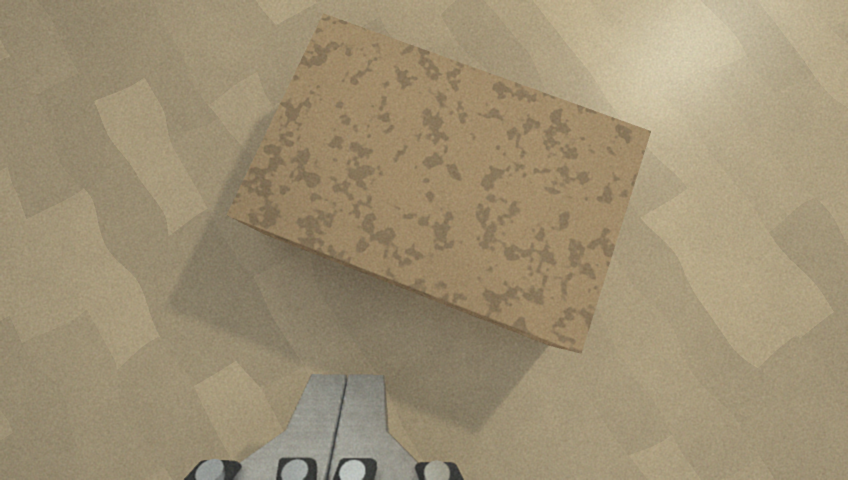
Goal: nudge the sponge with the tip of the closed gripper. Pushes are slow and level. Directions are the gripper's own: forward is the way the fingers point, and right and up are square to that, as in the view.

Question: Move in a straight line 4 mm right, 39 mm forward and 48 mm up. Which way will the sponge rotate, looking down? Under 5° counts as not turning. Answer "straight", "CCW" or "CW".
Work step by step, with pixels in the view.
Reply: The push goes from (349, 396) to (374, 154).
In the view, it goes mostly up.
The center of mass is at (441, 187). Projected to the push's height, it's at (442, 181).
The push's line passes left of the center of mass.
Pushing up, left of the center of mass, turns it clockwise.
Answer: CW
